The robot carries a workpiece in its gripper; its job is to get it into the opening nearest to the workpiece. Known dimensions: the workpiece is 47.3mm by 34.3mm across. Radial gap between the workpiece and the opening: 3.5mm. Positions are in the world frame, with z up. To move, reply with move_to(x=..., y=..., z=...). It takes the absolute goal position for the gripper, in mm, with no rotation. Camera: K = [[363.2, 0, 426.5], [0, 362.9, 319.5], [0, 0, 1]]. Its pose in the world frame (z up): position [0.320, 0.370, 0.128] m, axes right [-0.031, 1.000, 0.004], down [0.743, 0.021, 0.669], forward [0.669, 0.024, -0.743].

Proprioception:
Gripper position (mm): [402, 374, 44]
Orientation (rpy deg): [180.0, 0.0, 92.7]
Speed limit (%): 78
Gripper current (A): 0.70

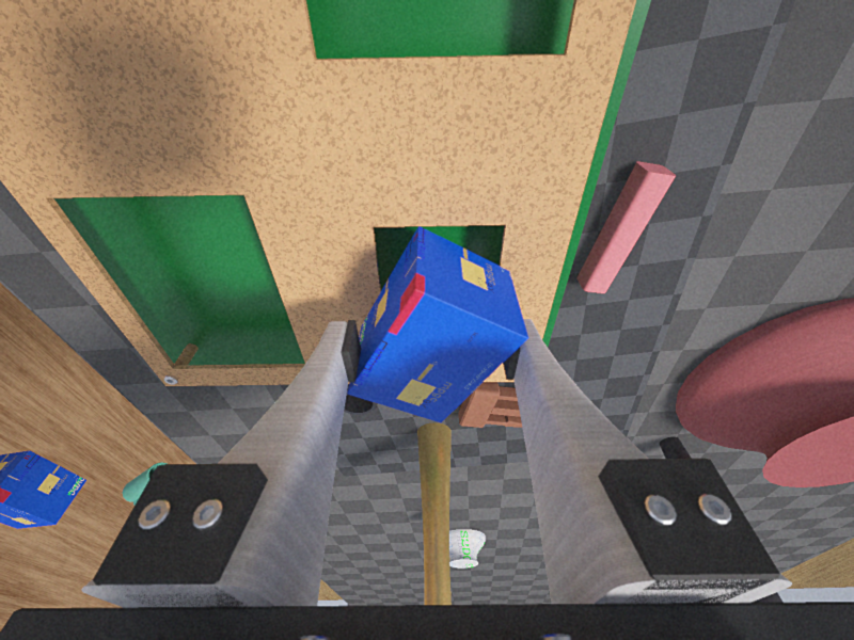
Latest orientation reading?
[180.0, 0.0, 92.7]

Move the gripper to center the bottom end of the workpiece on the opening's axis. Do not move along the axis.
move_to(x=401, y=377, z=44)
